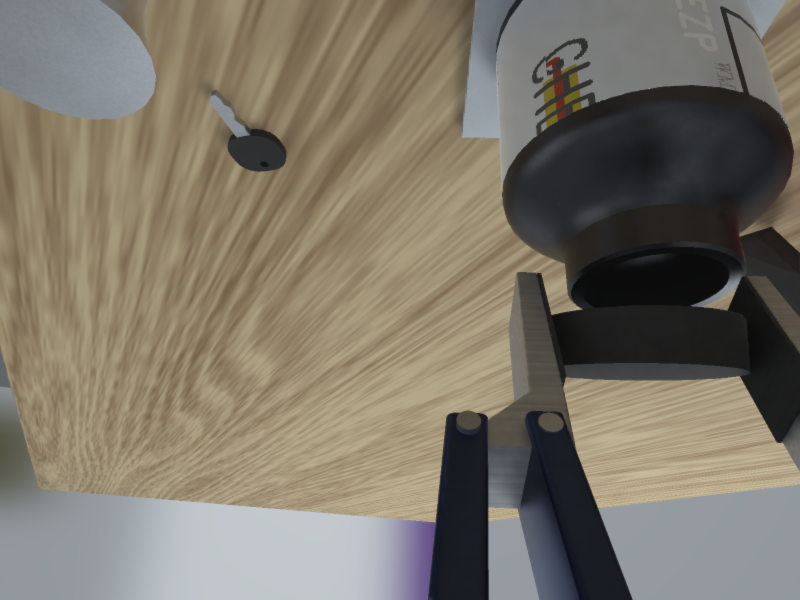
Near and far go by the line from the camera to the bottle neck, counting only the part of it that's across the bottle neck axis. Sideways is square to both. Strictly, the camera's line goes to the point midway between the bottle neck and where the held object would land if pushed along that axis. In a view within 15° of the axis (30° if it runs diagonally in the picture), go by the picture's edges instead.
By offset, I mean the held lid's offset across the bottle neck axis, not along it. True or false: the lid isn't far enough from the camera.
True

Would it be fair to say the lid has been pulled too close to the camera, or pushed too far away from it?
pulled

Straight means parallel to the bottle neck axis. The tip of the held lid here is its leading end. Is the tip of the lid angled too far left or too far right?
Too far right

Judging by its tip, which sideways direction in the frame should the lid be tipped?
Left

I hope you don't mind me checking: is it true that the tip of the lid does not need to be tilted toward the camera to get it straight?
Yes

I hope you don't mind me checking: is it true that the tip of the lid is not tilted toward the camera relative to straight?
No

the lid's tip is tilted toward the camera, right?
yes

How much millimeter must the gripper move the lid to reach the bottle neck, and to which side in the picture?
5.8 mm to the right

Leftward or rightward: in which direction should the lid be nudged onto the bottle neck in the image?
Rightward

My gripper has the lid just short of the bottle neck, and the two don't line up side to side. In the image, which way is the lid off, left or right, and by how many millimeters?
Left, 5.8 mm
